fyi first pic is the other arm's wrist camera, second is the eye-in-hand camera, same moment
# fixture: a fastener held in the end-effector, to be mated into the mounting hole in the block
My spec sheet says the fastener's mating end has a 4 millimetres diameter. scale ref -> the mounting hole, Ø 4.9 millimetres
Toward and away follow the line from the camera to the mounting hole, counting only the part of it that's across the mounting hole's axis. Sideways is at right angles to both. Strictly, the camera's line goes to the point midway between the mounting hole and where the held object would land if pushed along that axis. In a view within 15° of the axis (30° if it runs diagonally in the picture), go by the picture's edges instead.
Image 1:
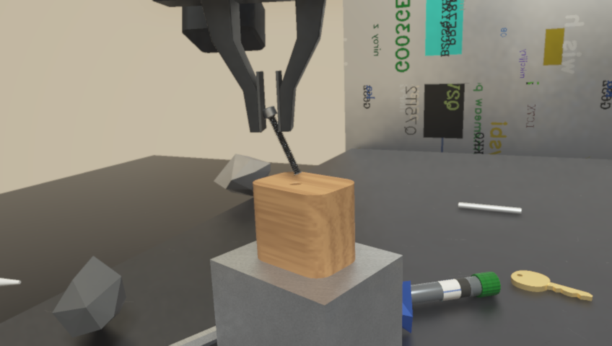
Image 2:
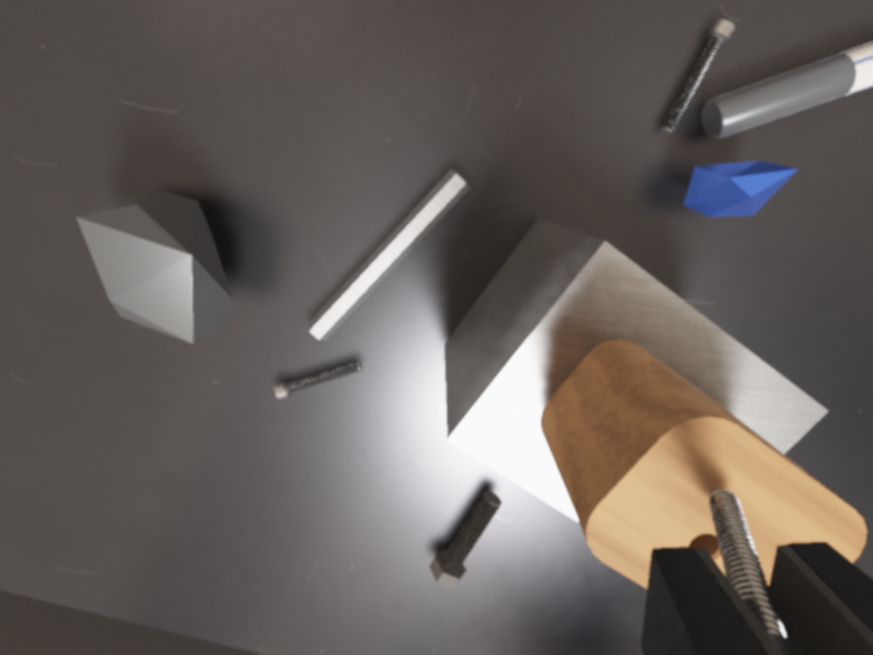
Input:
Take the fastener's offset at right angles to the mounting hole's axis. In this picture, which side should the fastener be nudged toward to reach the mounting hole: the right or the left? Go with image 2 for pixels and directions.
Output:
It should be nudged toward the left.
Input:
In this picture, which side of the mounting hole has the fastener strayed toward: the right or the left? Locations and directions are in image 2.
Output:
It has strayed toward the right.
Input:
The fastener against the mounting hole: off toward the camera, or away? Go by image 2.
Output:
toward the camera
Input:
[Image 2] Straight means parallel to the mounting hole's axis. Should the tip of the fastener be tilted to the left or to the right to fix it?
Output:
The tip should be tilted to the left.
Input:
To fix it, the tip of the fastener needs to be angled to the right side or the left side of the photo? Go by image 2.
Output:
It needs to be angled to the left side.
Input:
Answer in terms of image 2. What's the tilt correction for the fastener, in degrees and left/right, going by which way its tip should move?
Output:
15° left
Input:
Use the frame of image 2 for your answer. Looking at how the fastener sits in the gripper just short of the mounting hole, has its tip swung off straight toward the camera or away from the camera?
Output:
Its tip has swung 19° away from the camera.
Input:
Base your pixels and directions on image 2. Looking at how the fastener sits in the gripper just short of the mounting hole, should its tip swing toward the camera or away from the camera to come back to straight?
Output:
Its tip should swing 19° toward the camera.
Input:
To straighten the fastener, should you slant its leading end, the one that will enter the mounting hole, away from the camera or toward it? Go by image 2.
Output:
toward
